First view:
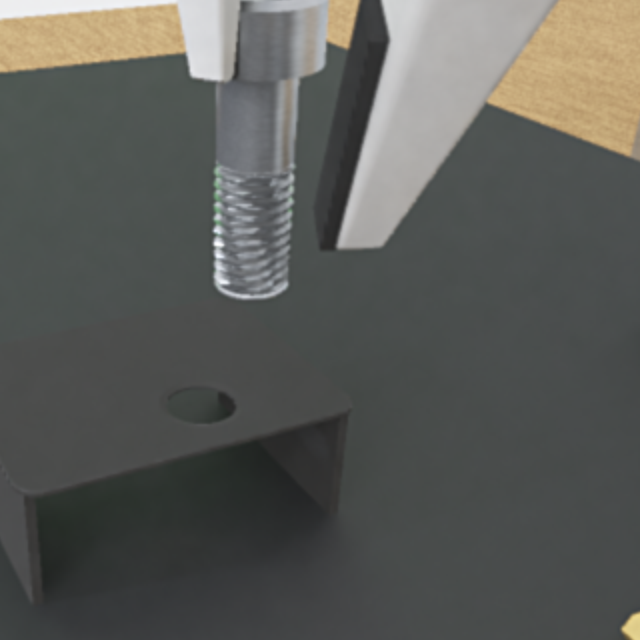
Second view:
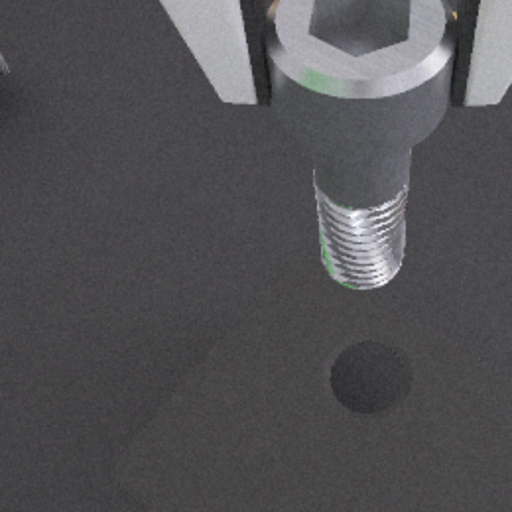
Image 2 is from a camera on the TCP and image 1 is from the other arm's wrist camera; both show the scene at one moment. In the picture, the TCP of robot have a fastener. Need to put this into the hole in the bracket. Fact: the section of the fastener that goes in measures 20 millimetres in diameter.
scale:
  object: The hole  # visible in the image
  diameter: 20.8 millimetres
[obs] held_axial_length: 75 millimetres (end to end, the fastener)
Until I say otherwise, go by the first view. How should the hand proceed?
Shift the fastener 13 mm to the left and 7 mm away from the viewer. Then push it straight in.
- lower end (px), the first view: (250, 284)
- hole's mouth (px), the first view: (201, 402)
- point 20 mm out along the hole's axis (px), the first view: (202, 342)
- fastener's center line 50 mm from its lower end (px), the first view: (256, 98)
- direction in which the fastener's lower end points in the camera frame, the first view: [0.03, 0.84, 0.54]
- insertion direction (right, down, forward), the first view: [0.01, 0.86, 0.51]
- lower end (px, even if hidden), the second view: (362, 255)
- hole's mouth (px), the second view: (367, 375)
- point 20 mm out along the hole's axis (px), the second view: (364, 346)
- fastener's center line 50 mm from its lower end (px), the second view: (361, 121)
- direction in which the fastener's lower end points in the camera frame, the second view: [-0.01, 0.56, 0.83]
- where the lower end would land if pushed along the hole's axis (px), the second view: (368, 328)
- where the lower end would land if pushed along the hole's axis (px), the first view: (244, 416)

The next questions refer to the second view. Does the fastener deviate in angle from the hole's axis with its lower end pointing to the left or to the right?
left

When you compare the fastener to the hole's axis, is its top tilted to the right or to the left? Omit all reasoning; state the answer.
right

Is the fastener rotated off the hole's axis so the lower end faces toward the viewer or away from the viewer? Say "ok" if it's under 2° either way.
ok
